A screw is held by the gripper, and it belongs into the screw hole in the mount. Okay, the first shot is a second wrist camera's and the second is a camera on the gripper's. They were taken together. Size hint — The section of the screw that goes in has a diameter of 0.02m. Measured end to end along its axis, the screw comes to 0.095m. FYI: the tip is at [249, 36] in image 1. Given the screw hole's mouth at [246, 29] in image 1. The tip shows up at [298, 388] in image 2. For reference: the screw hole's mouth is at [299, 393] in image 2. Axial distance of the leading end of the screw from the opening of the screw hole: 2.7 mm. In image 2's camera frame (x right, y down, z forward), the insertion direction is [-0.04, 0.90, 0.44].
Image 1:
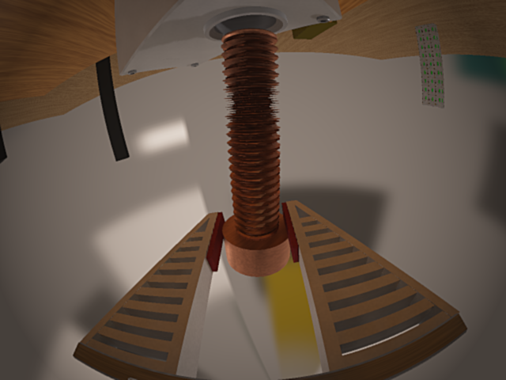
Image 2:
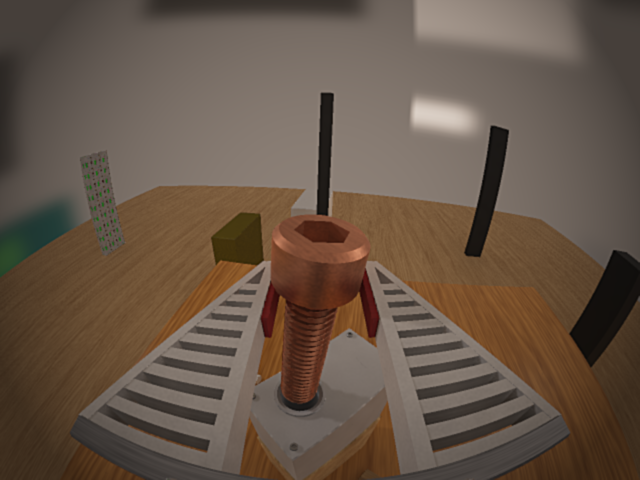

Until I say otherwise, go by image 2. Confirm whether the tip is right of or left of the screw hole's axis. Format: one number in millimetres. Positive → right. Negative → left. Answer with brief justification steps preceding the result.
Tip at [298, 388], screw hole at [299, 393]
Gap along the axis ≈ 2.7 mm
Pushed straight in, it lands at [298, 391]
Its miss has a component of 0.9 px left
Scale that way ≈ 1.81 px/mm
Offset = 0.9 / 1.81 = 0.5 mm
Answer: -0.5
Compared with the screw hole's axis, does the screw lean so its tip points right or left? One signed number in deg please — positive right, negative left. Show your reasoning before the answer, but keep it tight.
Tip at [298, 388]
50 mm back along its center line: [307, 330]
If it were straight, that would be at [295, 328]
The difference has a component of 11.7 px right
At about 2.46 px/mm, that's 11.7 / 2.46 = 4.8 mm
Its rear end leans asin(4.8 / 50) = 6° that way, so its tip points left
Answer: -6
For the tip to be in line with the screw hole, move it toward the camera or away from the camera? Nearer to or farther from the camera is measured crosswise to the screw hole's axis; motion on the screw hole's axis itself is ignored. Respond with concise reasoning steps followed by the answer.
Image 2: tip at [298, 388], screw hole at [299, 393]
Image 1: tip at [249, 36], screw hole at [246, 29]
Let g be the gap along the axis, d the offset away from image 2's camera, and s the offset to the right in image 2
s ≈ -0.5 mm
In image 2 it looks 2.5 mm out along the axis: 0.48 g + 0.88 d = 2.5
In image 1 it looks 3.0 mm out along the axis: 0.93 g + 0.35 d + 0.03 s = 3.0
Solving: g = 2.7 mm, d = 1.3 mm
Answer: Toward
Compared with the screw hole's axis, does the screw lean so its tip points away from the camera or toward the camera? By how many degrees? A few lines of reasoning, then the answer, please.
Tip at [298, 388]
50 mm back along its center line: [307, 330]
If it were straight, that would be at [295, 328]
The difference has a component of 1.6 px toward the camera
At about 1.75 px/mm, that's 1.6 / 1.75 = 0.9 mm
Its rear end leans asin(0.9 / 50) = 1° that way, so its tip points away from the camera
Answer: Away, 1°
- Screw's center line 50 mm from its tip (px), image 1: [254, 170]
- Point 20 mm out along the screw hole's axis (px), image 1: [254, 81]
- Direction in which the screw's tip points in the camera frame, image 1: [-0.04, -0.90, -0.43]
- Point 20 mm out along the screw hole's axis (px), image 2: [298, 374]
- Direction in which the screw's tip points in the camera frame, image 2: [-0.13, 0.89, 0.44]
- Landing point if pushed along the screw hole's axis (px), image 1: [248, 30]
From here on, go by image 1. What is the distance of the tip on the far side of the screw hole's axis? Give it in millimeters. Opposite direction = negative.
1.3
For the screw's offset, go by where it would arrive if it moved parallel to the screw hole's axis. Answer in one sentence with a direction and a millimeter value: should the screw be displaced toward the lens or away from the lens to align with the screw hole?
It should be displaced 1.3 mm toward the lens.
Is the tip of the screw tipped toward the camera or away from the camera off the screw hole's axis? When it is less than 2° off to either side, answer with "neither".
neither
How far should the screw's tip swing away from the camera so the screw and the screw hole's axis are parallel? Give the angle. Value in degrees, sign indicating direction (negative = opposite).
-1
